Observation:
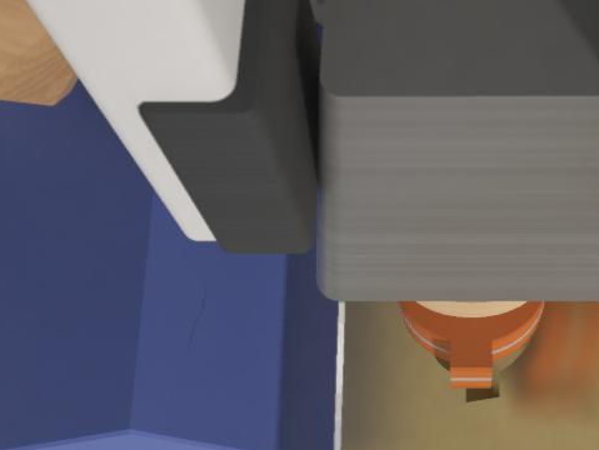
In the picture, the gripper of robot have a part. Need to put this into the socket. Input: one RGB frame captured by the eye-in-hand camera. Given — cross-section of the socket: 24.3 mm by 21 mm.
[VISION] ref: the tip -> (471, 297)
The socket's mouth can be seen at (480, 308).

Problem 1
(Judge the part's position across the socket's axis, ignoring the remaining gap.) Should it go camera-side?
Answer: No.
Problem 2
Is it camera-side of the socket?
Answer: Yes.
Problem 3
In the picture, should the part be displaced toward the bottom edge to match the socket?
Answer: Yes
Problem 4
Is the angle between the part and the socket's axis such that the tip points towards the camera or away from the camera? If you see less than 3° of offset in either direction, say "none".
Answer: Away
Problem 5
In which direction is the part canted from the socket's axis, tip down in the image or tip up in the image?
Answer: Down
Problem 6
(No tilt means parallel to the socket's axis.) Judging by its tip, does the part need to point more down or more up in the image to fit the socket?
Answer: up
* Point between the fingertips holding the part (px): (471, 152)
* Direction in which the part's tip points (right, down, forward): [0.02, 0.35, 0.94]
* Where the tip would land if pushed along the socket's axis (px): (493, 308)
